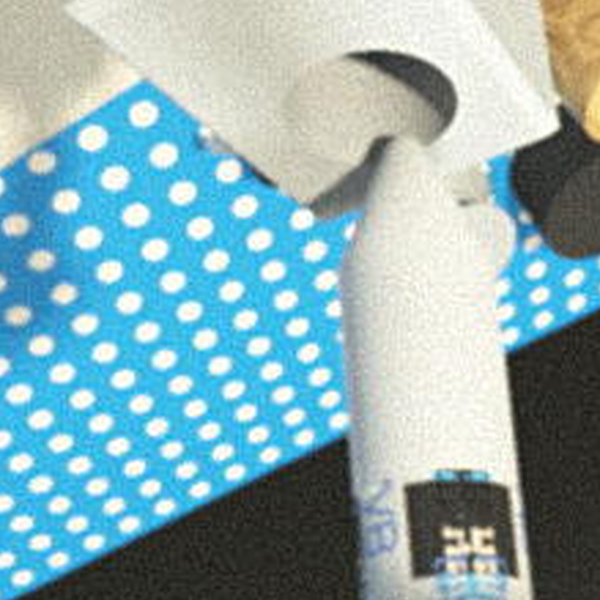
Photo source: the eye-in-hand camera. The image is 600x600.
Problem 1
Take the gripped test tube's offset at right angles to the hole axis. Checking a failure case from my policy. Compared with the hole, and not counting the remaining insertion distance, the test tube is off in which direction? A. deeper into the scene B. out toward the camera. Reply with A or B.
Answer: A

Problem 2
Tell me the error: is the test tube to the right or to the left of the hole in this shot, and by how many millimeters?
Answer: To the right, 2.6 millimeters

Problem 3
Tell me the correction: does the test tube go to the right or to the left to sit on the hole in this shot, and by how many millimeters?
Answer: To the left, 2.6 millimeters
